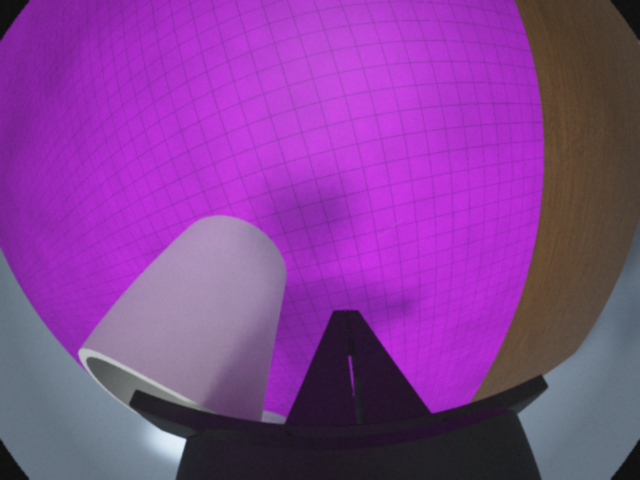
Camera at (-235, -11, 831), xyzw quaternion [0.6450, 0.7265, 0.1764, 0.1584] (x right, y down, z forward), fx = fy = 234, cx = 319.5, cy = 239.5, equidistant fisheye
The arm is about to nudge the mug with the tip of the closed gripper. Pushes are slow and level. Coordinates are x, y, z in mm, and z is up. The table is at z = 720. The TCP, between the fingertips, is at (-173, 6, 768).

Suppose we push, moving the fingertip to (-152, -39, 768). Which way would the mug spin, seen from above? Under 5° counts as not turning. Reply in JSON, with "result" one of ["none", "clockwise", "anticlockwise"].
{"result": "none"}

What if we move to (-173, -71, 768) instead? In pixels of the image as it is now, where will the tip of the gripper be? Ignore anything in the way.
(159, 286)

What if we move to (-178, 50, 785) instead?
(465, 336)

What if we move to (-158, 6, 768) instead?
(338, 338)

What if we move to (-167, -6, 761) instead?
(314, 308)

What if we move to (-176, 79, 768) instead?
(493, 308)

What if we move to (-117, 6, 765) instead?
(325, 377)

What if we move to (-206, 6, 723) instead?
(348, 193)
